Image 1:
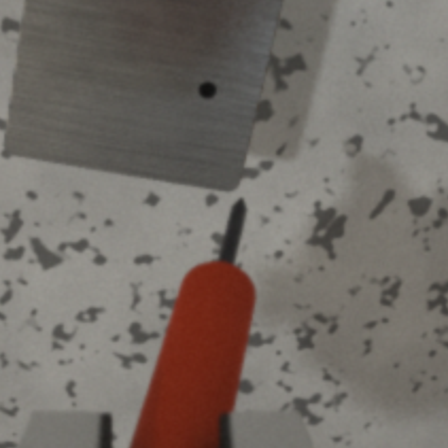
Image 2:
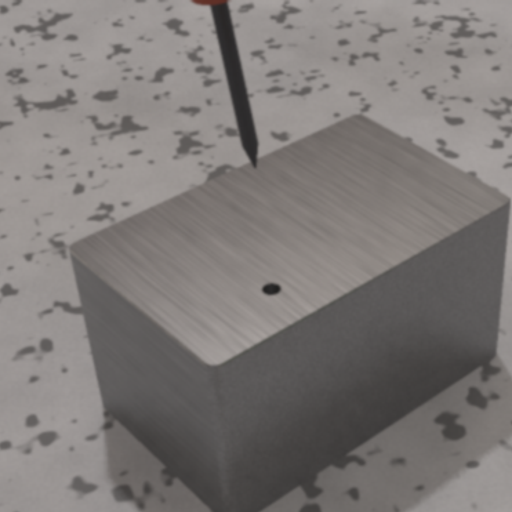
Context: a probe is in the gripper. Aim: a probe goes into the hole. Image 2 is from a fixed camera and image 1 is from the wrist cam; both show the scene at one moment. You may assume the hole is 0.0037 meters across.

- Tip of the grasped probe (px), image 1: x=241, y=198
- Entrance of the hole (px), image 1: x=207, y=90
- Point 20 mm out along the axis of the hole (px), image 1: x=211, y=132
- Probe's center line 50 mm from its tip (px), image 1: x=198, y=370
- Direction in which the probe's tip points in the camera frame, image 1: [0.18, -0.31, 0.93]
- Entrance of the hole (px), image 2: x=271, y=289
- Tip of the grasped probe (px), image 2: x=255, y=167
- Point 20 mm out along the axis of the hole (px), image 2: x=264, y=201
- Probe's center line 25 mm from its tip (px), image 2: x=222, y=20
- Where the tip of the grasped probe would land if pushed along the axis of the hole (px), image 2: x=267, y=317
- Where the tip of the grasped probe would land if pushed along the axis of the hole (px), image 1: x=231, y=121
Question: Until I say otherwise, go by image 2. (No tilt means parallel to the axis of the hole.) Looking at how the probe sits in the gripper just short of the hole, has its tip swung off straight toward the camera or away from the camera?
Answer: Its tip has swung 7° toward the camera.
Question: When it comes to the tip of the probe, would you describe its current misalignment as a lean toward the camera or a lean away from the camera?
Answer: Toward
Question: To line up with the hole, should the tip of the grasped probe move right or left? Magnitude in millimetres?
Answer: Right, 1.2 mm
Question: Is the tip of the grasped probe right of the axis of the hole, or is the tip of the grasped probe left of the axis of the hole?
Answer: Left
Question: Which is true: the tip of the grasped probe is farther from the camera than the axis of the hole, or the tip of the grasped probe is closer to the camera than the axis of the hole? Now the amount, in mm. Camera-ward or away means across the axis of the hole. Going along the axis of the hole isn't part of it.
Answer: Closer, 8.4 mm
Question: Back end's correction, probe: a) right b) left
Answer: a
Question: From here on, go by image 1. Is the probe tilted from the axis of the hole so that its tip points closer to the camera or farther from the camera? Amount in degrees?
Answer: Farther, 1 degree
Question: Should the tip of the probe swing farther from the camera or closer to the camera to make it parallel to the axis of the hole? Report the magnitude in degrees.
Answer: Closer, 1 degree
